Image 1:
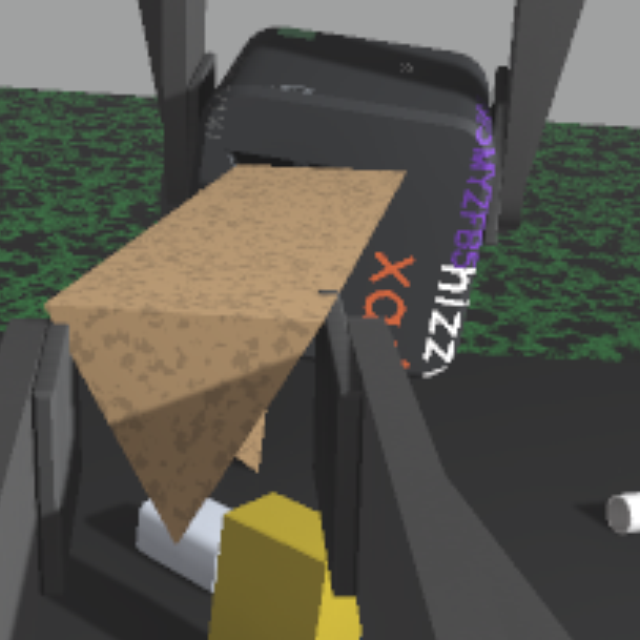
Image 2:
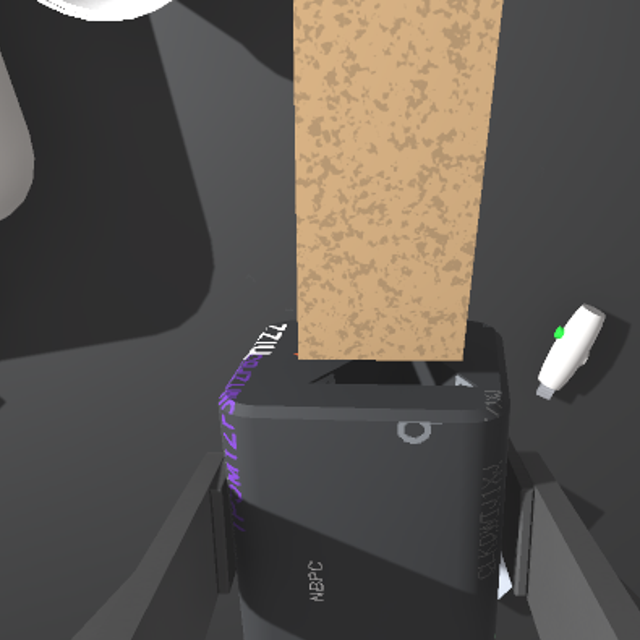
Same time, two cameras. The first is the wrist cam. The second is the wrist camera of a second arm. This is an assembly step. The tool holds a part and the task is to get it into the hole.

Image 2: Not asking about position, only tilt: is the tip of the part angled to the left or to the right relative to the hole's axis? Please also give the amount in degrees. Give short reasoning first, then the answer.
Tip at [378, 338]
50 mm back along its center line: [391, 41]
If it were straight, that would be at [373, 37]
The difference has a component of 18.2 px to the right
At about 6.52 px/mm, that's 18.2 / 6.52 = 2.8 mm
Its rear end leans asin(2.8 / 50) = 3° that way, so its tip points to the left
Final answer: Left, 3 degrees
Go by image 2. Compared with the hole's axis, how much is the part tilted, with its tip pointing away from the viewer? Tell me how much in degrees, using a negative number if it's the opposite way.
7
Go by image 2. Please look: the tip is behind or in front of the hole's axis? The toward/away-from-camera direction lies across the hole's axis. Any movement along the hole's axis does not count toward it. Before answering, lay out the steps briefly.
Image 2: tip at [378, 338], hole at [395, 366]
Image 1: tip at [319, 216], hole at [303, 211]
Let g be the gap along the axis, d the offset away from image 2's camera, and s the offset to the right in image 2
s ≈ -3.1 mm
In image 2 it looks 5.2 mm out along the axis: 0.93 g + 0.37 d = 5.2
In image 1 it looks 0.1 mm out along the axis: 0.29 g + 0.94 d + 0.2 s = 0.1
Solving: g = 6.0 mm, d = -1.1 mm
Final answer: In front
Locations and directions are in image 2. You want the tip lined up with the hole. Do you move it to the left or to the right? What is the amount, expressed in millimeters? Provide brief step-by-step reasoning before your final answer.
Tip at [378, 338], hole at [395, 366]
Gap along the axis ≈ 6.1 mm
Pushed straight in, it lands at [378, 368]
Its miss has a component of 16.6 px to the left
Scale that way ≈ 5.32 px/mm
Offset = 16.6 / 5.32 = 3.1 mm
Final answer: Right, 3.1 mm
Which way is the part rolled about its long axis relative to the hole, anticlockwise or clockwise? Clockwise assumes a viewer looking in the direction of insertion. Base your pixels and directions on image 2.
Anticlockwise
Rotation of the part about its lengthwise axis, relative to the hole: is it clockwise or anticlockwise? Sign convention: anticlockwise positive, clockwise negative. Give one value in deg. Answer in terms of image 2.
8
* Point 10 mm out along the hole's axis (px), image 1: [298, 227]
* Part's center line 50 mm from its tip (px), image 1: [276, 269]
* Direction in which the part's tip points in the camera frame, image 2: [0.00, 0.83, 0.56]
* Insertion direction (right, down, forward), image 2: [0.05, 0.89, 0.45]
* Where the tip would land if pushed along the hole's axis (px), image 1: [321, 206]
